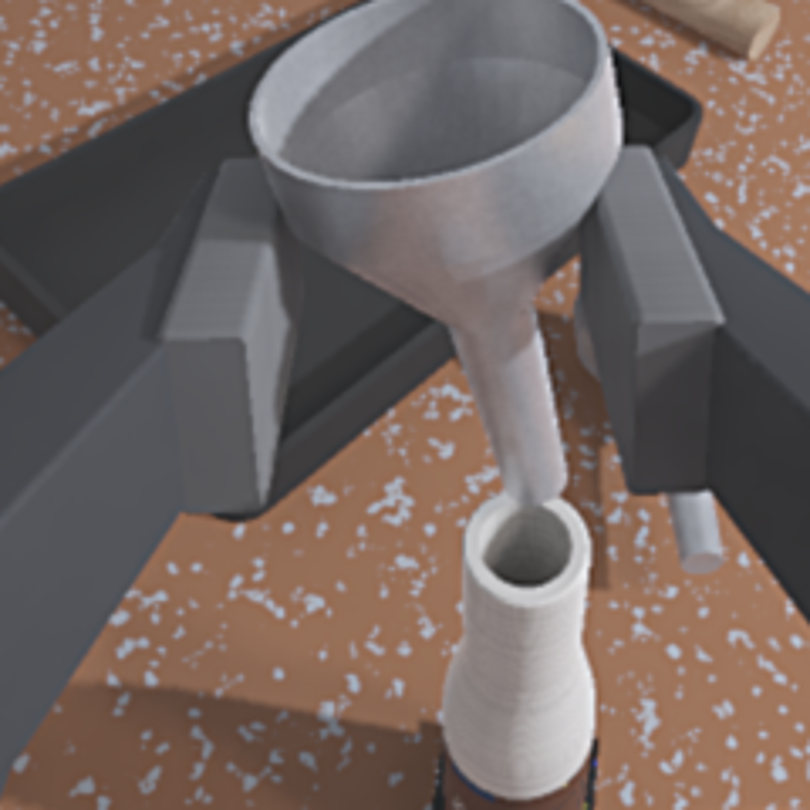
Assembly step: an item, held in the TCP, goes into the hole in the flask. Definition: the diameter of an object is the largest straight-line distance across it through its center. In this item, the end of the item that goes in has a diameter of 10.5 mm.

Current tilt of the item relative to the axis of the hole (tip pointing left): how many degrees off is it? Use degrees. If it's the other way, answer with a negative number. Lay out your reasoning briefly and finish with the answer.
Tip at (534, 478)
50 mm back along its center line: (455, 179)
If it were straight, that would be at (549, 202)
The difference has a component of 96.2 px left
At about 9.4 px/mm, that's 96.2 / 9.4 = 10.2 mm
Its rear end leans asin(10.2 / 50) = 12° that way, so its tip points right
So: -12

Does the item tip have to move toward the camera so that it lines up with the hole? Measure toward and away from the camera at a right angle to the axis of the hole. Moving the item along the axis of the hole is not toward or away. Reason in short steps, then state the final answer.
Tip at (534, 478), hole at (525, 544)
Gap along the axis ≈ 6.1 mm
Pushed straight in, it lands at (533, 505)
Its miss has a component of 39.1 px away from the camera
Scale that way ≈ 6.9 px/mm
Offset = 39.1 / 6.9 = 5.7 mm
So: yes

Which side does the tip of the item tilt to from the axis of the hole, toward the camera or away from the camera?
toward
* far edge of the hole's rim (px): (528, 501)
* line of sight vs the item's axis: 40°
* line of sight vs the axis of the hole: 31°
